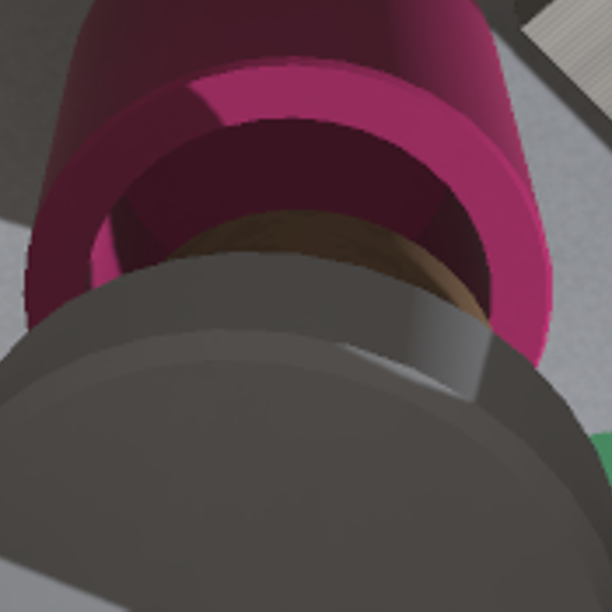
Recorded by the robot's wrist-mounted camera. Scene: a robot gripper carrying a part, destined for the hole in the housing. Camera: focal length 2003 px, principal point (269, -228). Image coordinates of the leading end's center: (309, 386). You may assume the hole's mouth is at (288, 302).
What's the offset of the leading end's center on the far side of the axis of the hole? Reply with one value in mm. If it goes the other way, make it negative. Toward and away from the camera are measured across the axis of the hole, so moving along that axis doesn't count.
-0.2
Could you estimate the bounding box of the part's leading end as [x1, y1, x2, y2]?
[117, 210, 505, 552]
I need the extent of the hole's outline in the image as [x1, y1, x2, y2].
[85, 118, 491, 477]
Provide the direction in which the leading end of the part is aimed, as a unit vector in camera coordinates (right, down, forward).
[0.12, -0.27, 0.95]
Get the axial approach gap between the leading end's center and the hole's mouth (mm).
9.6
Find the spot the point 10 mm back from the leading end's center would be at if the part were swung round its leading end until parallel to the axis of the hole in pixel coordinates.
(312, 490)
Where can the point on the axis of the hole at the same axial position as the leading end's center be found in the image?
(289, 389)
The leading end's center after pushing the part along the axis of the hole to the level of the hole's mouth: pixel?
(306, 300)
